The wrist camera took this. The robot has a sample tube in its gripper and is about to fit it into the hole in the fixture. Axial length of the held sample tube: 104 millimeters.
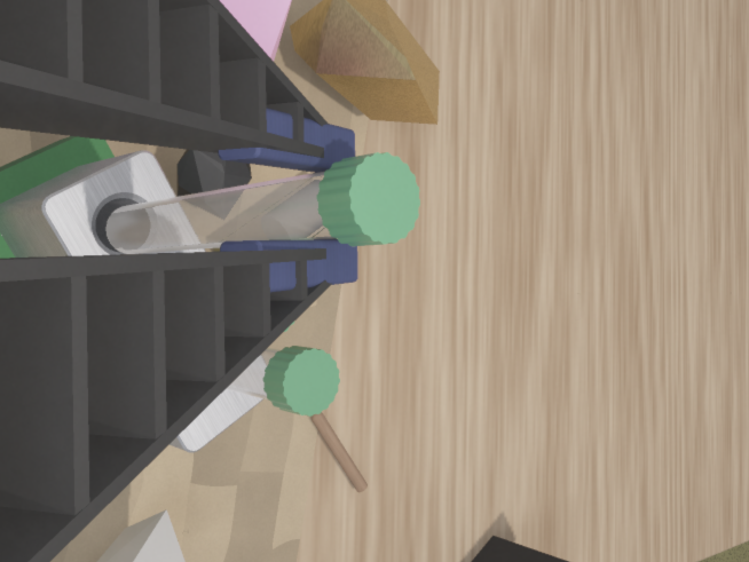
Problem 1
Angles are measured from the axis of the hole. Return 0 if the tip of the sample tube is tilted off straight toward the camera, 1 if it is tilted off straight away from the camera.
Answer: 0
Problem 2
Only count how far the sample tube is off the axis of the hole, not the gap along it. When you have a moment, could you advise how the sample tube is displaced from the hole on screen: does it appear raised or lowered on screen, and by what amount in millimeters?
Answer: Lowered, 1 mm
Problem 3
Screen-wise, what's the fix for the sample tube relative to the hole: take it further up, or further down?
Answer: Take it further up on the screen.
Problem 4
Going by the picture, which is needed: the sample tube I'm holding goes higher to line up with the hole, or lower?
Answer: higher
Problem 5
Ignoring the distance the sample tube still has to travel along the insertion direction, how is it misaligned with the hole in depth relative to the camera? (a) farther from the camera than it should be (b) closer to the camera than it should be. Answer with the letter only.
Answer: b
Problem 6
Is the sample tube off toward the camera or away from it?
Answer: toward
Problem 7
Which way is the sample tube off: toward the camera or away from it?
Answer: Toward the camera, 3 mm.
